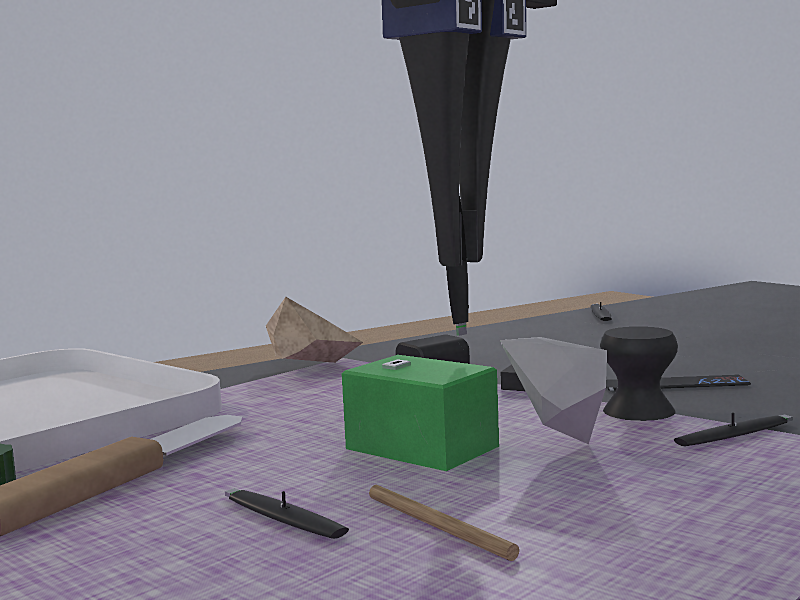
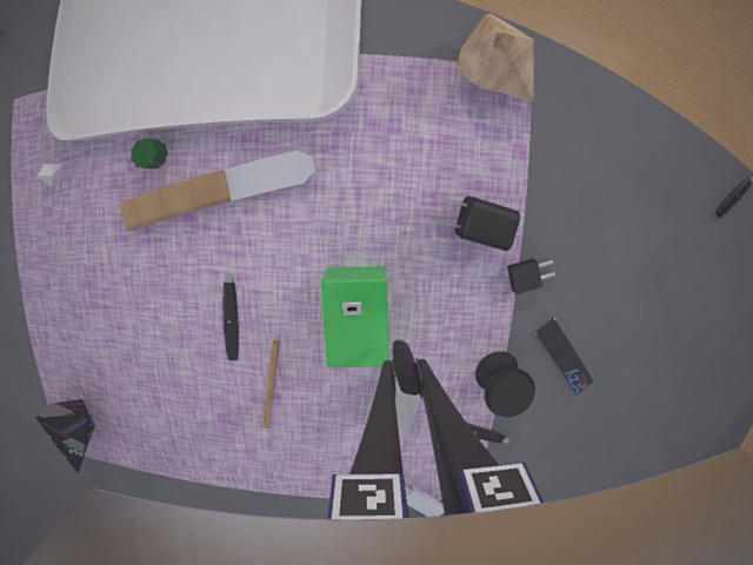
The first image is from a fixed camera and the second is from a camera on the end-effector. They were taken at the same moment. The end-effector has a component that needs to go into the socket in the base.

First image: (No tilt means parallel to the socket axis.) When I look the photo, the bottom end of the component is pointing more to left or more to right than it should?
right

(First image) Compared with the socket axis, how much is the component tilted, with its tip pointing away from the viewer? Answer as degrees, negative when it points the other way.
-2

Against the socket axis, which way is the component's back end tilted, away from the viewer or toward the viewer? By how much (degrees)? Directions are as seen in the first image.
Away, 2°

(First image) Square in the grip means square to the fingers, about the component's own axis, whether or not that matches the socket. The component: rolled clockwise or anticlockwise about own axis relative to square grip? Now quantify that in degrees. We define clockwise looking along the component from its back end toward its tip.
Can't tell exactly from this view: somewhere between 36° clockwise and 1° clockwise. A closer look or another angle would help.

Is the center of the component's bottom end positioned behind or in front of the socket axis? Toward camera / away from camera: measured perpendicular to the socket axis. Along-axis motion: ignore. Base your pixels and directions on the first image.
Behind

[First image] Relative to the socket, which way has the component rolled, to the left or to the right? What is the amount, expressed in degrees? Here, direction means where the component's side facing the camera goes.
Hard to tell from this view: probably between 44° left and 8° left. A closer look or another angle would help.
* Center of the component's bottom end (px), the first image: [461, 334]
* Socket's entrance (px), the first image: [396, 362]
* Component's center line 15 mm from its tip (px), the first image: [459, 298]
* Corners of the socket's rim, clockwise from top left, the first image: [390, 363], [398, 360], [402, 361], [394, 363]
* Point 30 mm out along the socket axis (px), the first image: [393, 288]
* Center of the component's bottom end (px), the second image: [400, 339]
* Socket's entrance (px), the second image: [352, 309]
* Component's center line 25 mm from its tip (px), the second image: [403, 358]
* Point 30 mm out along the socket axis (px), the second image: [349, 329]
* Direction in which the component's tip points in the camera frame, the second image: [-0.01, -0.21, 0.98]
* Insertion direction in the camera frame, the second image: [-0.01, -0.25, 0.97]
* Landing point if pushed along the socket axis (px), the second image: [399, 334]
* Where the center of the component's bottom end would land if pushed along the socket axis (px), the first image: [462, 354]
